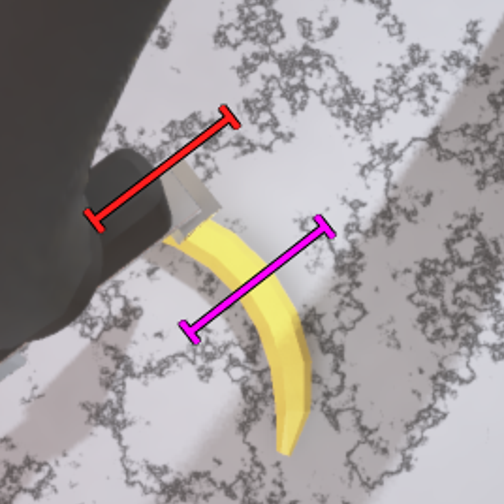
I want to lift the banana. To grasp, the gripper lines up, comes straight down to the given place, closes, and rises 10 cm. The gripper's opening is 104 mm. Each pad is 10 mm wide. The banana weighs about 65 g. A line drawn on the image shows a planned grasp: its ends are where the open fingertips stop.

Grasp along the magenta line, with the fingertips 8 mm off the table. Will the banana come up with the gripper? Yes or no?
Yes
